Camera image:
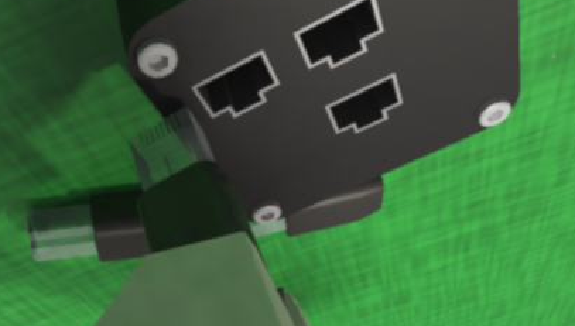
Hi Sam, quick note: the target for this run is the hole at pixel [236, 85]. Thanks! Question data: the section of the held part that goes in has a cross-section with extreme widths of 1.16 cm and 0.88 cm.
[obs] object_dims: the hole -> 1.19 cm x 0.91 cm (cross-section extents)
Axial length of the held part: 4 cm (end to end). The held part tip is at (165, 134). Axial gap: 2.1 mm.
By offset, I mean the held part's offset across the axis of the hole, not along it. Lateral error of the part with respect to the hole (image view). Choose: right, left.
Left
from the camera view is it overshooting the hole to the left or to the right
to the left
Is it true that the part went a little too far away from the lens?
Yes
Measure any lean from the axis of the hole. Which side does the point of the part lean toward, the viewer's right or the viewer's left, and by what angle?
The viewer's left, 5°
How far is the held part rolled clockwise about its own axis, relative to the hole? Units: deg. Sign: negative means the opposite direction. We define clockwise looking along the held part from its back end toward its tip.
+2
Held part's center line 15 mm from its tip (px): (187, 196)
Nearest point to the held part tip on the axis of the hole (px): (238, 94)
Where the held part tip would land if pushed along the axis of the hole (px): (164, 125)
